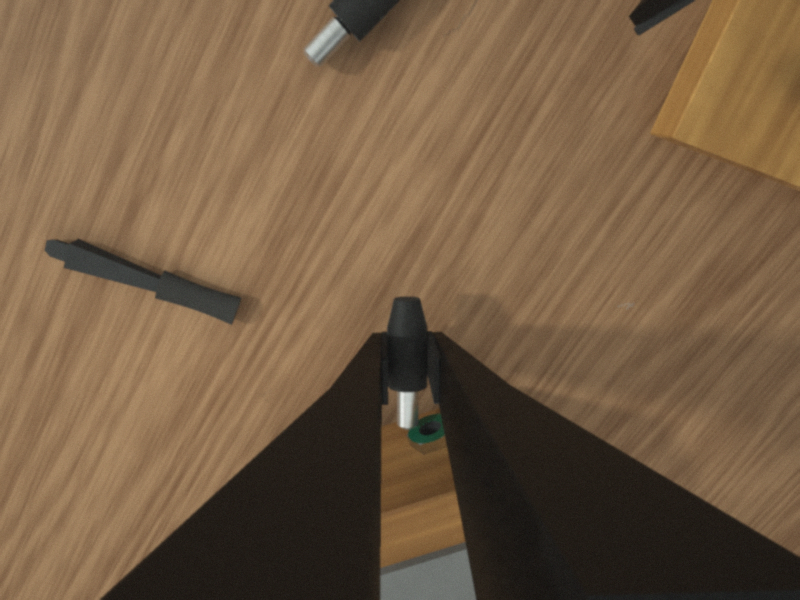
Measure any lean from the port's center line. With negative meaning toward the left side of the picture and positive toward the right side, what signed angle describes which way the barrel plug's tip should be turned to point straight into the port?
+19.7°

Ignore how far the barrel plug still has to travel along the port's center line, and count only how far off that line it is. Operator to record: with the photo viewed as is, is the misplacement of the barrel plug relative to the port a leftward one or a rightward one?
Leftward

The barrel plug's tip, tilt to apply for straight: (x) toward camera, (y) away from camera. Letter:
y

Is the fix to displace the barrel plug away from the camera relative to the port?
No

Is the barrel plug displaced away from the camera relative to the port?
Yes
